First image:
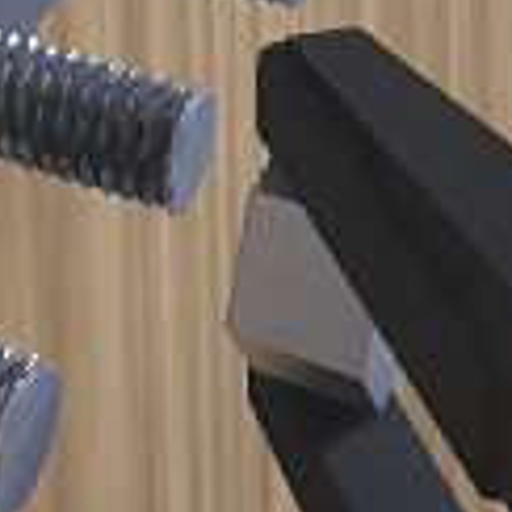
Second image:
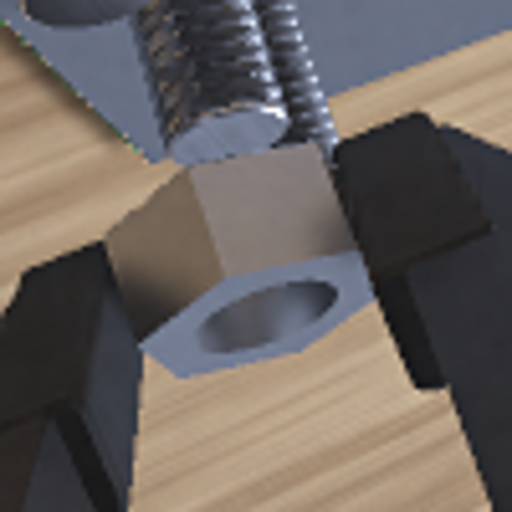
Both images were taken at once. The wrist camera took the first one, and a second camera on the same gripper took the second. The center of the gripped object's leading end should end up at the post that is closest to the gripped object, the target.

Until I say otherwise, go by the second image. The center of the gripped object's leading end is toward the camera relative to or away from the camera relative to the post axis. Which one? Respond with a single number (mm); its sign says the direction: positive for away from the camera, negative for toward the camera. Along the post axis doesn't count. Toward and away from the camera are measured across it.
-5.1
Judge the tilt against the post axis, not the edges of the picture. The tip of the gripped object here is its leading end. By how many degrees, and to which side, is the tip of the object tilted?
3° to the left
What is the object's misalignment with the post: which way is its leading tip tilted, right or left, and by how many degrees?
Left, 3 degrees
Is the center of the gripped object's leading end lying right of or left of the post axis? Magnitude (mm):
1.5 mm left
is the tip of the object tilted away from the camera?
yes
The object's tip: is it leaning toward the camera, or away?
away
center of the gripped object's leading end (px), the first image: [273, 237]
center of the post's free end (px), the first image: [195, 153]
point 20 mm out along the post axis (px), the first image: [500, 244]
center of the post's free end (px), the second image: [228, 140]
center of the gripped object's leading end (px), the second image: [227, 208]
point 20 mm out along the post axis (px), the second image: [303, 396]
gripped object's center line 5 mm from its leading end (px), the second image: [249, 271]
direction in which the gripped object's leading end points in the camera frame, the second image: [-0.30, -0.79, 0.54]
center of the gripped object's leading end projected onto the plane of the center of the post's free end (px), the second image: [201, 119]
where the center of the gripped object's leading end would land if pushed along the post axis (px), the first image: [169, 204]
